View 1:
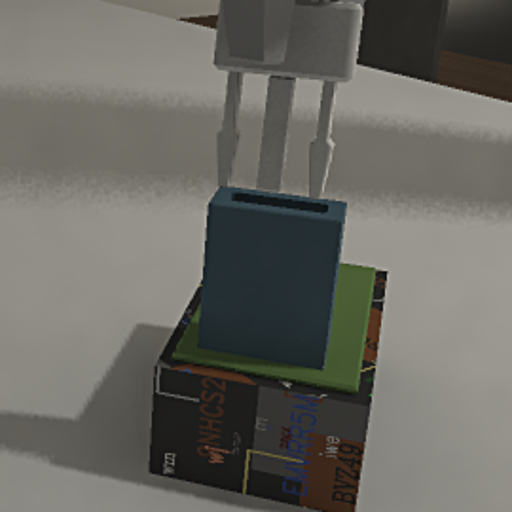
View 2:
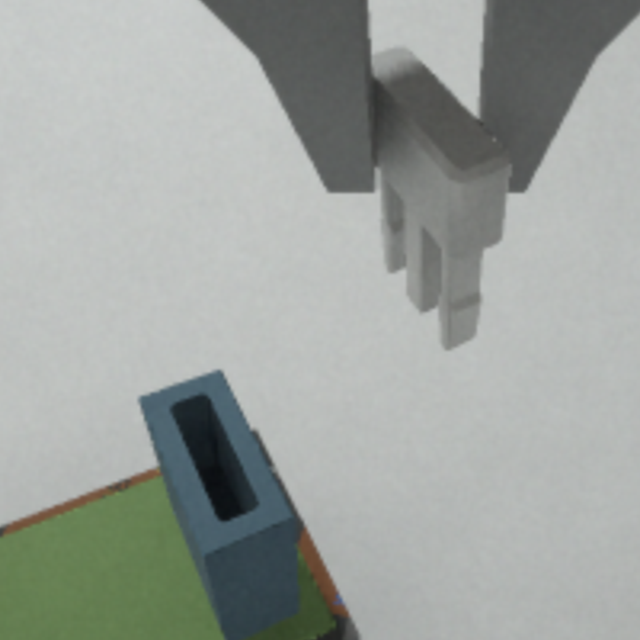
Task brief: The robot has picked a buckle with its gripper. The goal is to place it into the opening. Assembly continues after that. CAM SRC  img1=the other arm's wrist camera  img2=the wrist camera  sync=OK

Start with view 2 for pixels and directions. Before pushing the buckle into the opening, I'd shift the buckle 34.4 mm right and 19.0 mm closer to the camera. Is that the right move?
Not yet. That move goes the wrong way. Swing the buckle's top 7 deg right and 3 deg farther from the camera, pivoting on its tip. Move the buckle 34.4 mm left and 19.0 mm closer to the camera. Then push it straight in.
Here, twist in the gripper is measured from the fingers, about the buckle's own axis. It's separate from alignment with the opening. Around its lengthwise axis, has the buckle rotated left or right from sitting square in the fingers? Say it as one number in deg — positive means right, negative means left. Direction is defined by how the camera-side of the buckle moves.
+30
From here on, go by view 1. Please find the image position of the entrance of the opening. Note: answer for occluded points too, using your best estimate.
(278, 202)
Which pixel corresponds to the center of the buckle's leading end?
(269, 189)
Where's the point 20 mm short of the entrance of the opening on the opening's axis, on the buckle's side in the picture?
(286, 123)
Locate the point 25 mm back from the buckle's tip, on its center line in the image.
(283, 65)
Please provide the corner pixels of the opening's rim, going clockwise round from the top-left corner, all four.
(232, 191), (329, 204), (326, 213), (227, 200)
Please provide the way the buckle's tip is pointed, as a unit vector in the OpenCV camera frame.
[-0.07, 0.97, 0.24]
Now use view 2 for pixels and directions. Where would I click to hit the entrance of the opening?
(212, 454)
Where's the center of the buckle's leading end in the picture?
(428, 300)
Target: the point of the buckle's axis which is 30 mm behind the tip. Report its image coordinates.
(429, 154)
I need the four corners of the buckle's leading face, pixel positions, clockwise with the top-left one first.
(383, 265), (412, 253), (476, 337), (446, 351)
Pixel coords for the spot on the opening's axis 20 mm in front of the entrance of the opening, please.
(197, 378)
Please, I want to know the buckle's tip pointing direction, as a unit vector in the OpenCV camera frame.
[0.00, 0.57, 0.82]
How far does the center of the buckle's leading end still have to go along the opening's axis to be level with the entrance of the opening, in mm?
16.7 mm
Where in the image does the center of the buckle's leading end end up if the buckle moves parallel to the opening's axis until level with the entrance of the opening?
(418, 363)
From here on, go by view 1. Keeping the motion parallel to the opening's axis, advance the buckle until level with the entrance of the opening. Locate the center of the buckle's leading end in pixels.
(262, 264)
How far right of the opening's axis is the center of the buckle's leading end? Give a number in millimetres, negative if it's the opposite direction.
-2.2
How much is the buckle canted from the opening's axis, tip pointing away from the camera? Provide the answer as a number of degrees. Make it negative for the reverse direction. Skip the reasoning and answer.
-7
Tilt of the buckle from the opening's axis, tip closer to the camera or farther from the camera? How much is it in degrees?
Closer, 7 deg
